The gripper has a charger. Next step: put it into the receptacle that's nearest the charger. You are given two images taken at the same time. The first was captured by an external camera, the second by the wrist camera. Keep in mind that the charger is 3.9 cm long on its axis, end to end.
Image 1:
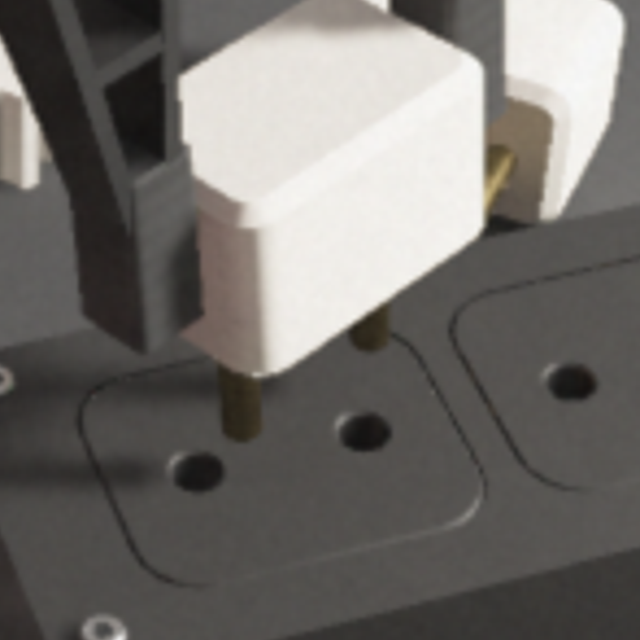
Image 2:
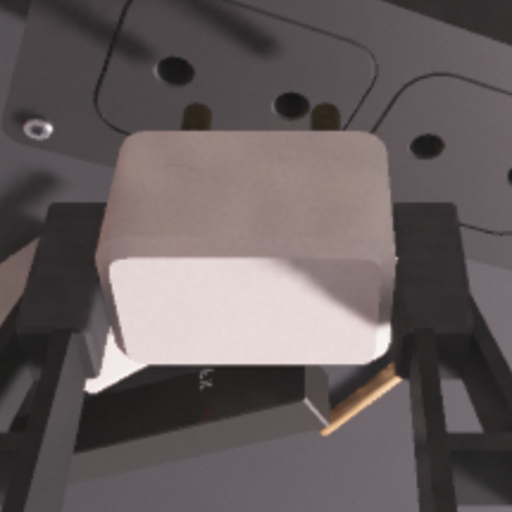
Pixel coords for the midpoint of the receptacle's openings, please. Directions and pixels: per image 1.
x=280, y=451
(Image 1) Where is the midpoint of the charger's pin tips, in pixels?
x=306, y=386
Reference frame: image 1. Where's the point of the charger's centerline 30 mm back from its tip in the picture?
x=296, y=163
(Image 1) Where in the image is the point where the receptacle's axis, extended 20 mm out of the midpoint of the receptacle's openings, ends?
x=290, y=316
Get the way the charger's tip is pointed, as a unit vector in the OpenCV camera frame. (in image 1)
[0.06, 0.74, 0.68]
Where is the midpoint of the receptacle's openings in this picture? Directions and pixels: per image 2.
x=233, y=89
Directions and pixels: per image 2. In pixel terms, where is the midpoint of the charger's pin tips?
x=261, y=112
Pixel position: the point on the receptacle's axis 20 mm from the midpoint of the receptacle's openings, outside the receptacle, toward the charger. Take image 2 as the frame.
x=230, y=186
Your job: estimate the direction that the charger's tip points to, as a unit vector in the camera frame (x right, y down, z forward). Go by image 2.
[0.00, -0.69, 0.73]
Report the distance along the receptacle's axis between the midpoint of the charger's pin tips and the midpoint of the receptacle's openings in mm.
6.2 mm
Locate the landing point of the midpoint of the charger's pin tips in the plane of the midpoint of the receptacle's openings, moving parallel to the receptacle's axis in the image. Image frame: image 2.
x=262, y=84
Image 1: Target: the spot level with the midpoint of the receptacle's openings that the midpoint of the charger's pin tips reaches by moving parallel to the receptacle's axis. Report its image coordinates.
x=303, y=426
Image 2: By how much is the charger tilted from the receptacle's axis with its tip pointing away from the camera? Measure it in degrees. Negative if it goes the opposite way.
5.9
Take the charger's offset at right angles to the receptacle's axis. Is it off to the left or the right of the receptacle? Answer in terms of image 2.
right
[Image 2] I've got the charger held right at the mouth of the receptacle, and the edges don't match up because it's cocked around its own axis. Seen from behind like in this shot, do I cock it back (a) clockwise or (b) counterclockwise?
a
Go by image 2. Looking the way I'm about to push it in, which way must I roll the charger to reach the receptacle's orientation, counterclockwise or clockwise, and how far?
Clockwise, 23.5°.
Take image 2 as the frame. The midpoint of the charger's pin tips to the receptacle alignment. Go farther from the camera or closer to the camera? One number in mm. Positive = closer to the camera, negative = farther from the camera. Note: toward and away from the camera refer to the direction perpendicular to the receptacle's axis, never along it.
-1.2
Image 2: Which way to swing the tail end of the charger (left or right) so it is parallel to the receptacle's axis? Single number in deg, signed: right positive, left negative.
2.1
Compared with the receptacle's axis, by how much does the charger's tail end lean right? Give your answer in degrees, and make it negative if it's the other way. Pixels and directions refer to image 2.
-2.1
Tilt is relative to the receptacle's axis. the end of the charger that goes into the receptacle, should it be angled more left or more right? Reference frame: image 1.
left
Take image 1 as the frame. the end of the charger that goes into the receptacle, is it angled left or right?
right
